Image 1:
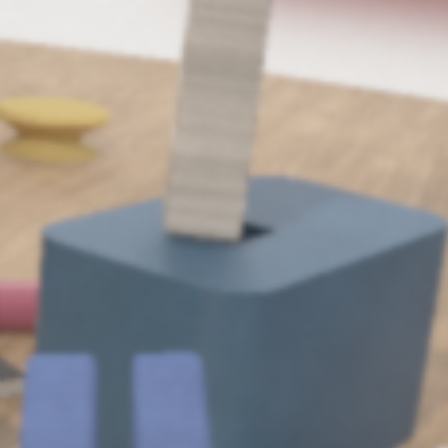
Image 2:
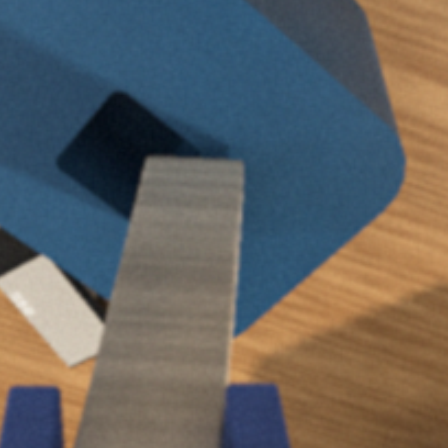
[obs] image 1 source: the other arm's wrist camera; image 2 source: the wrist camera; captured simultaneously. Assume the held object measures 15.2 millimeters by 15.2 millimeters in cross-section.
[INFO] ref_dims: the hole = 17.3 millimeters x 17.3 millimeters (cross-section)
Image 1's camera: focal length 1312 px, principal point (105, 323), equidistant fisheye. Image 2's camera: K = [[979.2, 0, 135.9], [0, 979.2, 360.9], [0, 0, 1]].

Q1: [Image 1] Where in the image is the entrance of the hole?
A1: (222, 227)
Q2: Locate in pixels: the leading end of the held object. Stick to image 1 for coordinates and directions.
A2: (199, 231)
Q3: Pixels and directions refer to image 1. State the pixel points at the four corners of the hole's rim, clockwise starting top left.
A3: (165, 224), (212, 212), (278, 231), (233, 244)
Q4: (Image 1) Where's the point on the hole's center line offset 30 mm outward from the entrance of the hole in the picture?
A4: (237, 87)
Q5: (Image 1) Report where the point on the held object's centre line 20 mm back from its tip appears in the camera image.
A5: (211, 134)
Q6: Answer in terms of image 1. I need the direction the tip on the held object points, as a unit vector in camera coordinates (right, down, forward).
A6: [-0.11, 0.95, 0.30]
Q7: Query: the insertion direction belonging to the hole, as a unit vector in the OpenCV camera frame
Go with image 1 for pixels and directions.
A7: [-0.08, 0.94, 0.34]
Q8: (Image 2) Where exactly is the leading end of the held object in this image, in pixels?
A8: (194, 199)
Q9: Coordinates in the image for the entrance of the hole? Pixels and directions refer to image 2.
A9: (127, 159)
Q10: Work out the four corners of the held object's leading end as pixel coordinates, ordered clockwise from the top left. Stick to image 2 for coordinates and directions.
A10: (152, 159), (238, 162), (234, 237), (153, 233)
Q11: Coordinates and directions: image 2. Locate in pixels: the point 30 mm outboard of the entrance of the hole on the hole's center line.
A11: (107, 266)
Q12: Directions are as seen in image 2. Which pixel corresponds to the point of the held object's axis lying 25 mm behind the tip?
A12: (180, 285)
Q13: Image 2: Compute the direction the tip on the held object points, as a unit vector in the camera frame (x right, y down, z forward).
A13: [0.12, -0.61, 0.78]
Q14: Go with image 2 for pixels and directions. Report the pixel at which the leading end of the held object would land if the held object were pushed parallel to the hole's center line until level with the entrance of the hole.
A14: (194, 193)
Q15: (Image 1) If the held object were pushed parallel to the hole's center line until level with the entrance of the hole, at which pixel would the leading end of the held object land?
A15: (198, 239)
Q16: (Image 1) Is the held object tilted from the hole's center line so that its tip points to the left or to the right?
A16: Left
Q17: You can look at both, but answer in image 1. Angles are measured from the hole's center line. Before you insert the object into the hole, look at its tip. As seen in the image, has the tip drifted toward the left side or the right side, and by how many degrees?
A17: The left side, 2 degrees
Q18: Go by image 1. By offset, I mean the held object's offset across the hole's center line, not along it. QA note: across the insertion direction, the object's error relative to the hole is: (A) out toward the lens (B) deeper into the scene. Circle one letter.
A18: A
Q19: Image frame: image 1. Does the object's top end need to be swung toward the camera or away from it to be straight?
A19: The top end needs to be swung toward the camera.
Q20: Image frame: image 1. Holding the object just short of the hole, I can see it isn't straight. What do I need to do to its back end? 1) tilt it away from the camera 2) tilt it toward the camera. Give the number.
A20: 2
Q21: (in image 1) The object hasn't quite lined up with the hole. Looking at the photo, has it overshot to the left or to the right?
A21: It has overshot to the left.
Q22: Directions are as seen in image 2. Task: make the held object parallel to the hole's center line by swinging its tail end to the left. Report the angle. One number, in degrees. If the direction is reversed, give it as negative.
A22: -2
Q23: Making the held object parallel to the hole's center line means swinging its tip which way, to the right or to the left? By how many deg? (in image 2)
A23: 2° left
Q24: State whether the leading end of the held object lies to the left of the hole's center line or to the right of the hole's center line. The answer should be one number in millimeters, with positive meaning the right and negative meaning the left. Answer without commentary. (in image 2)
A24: 11.3
